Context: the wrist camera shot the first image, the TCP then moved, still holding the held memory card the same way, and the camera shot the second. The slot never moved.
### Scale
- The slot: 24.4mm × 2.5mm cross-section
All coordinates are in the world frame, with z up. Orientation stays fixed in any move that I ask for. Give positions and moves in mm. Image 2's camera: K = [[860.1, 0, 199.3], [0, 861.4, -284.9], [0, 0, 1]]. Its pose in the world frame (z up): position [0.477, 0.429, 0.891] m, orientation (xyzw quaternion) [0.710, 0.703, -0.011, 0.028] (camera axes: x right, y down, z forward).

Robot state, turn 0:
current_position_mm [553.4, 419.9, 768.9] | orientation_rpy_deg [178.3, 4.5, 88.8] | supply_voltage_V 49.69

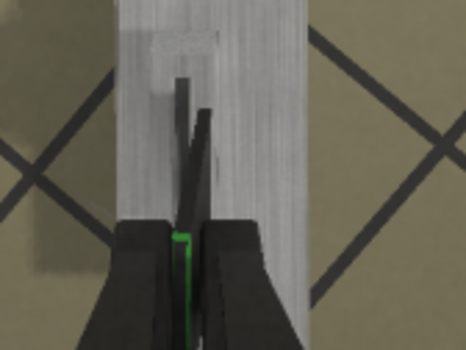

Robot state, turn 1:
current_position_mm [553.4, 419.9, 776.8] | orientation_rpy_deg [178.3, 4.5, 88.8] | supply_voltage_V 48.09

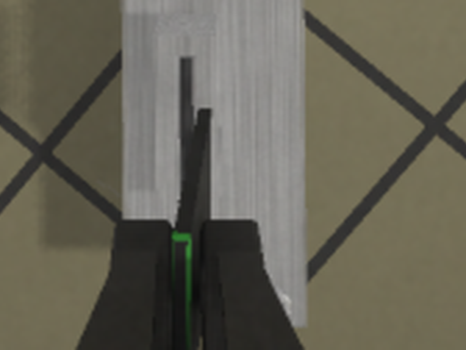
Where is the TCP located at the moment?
[553.4, 419.9, 776.8]

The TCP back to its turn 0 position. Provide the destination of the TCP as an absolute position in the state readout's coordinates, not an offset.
[553.4, 419.9, 768.9]
